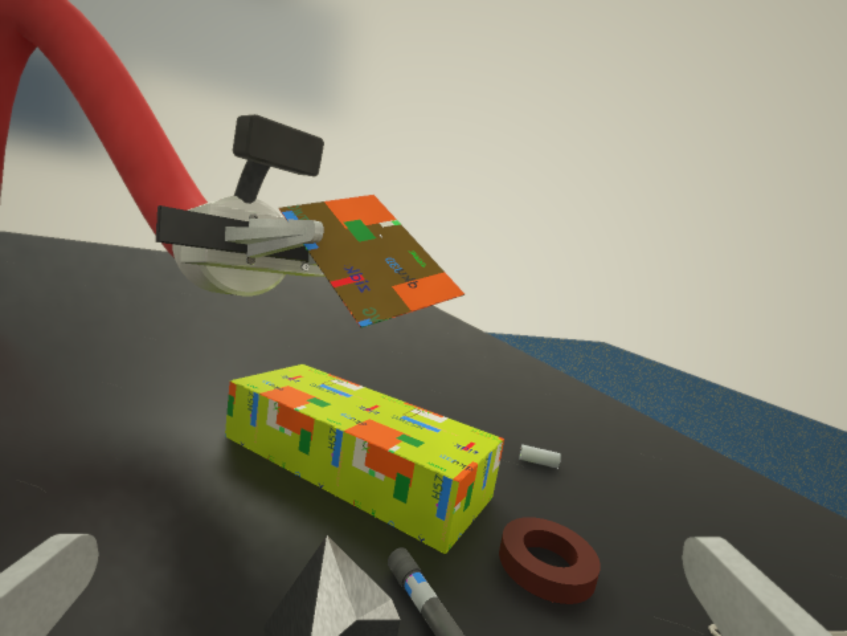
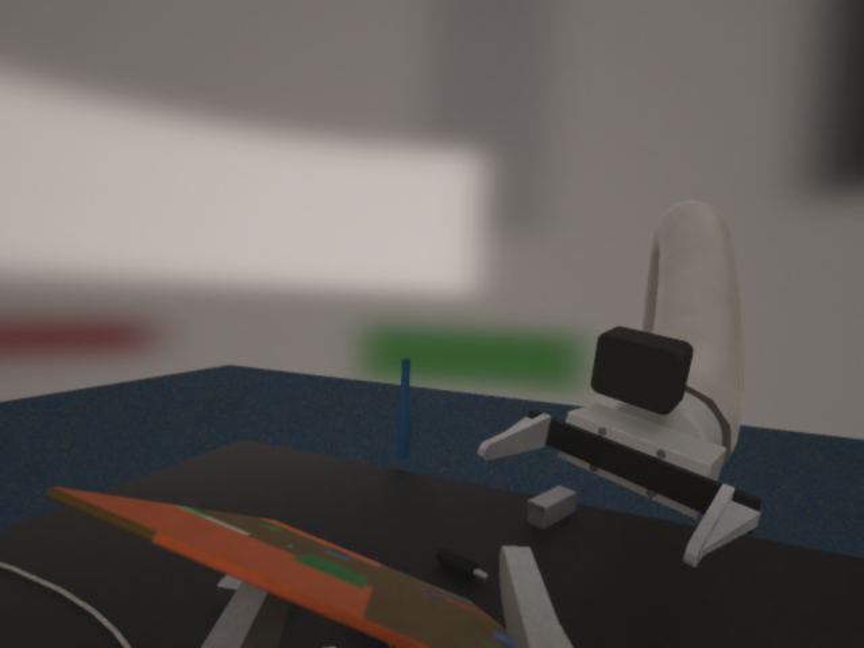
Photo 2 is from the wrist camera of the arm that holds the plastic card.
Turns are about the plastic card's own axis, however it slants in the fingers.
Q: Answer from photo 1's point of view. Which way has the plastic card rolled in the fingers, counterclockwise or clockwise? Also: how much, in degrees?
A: counterclockwise, 20 degrees

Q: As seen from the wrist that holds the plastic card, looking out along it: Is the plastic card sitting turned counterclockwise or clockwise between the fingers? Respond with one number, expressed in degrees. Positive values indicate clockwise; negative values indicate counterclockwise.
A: +20

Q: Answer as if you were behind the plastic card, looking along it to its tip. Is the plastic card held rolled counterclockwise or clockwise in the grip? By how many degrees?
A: clockwise, 20 degrees

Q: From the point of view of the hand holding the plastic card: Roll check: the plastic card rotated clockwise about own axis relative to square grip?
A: yes
